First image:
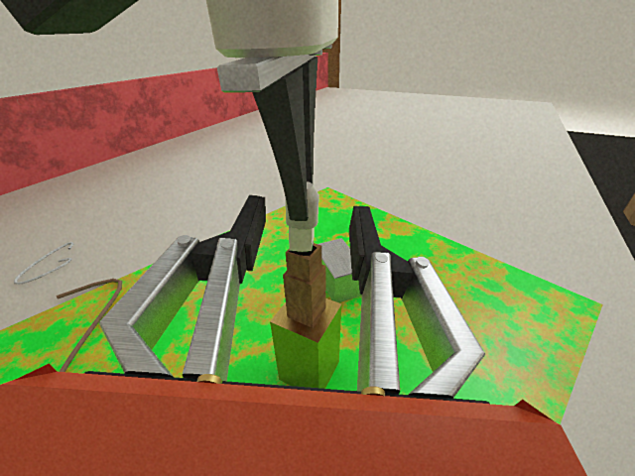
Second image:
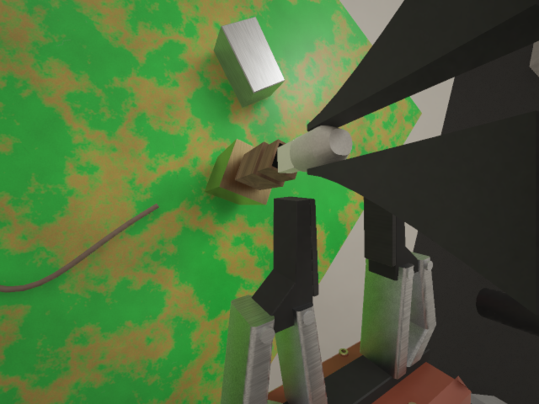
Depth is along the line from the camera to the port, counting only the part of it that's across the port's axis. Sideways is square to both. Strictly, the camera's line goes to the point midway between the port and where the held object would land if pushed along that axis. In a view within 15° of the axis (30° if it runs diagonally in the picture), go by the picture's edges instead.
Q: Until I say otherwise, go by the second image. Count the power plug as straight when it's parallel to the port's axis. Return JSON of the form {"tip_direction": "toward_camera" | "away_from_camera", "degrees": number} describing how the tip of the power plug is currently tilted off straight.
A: {"tip_direction": "toward_camera", "degrees": 3}

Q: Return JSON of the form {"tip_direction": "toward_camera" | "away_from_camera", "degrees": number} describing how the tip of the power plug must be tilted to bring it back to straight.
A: {"tip_direction": "away_from_camera", "degrees": 3}

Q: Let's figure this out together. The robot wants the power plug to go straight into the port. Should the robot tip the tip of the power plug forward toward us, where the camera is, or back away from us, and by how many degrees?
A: Back away from us, 3 degrees.

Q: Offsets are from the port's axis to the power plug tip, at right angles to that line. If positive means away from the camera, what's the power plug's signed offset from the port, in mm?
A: -1.1 mm

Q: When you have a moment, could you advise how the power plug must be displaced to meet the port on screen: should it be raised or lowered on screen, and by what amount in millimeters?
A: Raised, 1.2 mm

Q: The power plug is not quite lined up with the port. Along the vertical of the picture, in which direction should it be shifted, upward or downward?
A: Upward

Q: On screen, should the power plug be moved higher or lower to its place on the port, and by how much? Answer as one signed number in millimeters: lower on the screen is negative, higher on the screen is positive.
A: +1.2 mm

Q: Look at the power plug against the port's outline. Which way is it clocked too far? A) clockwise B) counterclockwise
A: B
